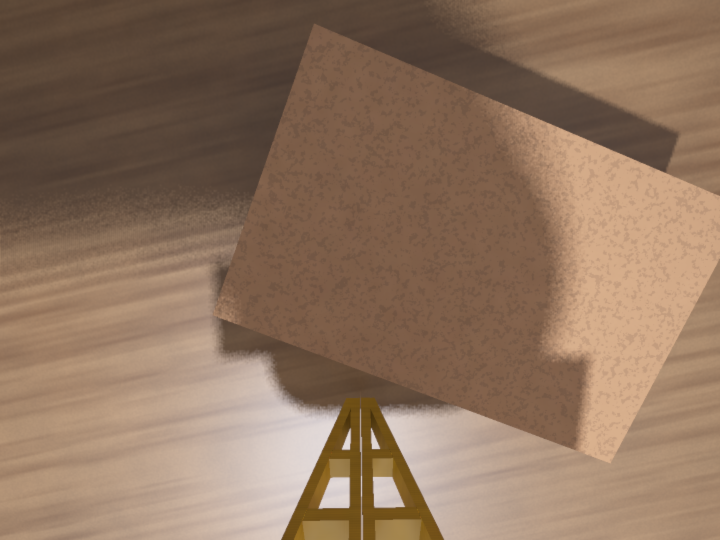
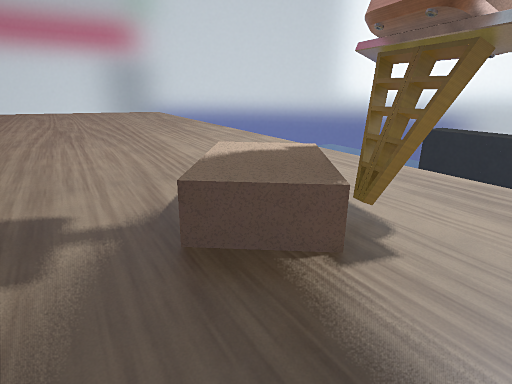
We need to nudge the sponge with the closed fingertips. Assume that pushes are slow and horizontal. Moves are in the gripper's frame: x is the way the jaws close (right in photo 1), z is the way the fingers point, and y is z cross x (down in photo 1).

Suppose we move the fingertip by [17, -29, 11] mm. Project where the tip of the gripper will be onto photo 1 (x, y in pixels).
[416, 309]

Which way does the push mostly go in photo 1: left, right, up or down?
up

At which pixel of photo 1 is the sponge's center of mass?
[459, 255]

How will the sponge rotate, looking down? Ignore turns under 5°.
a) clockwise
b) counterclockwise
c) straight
c
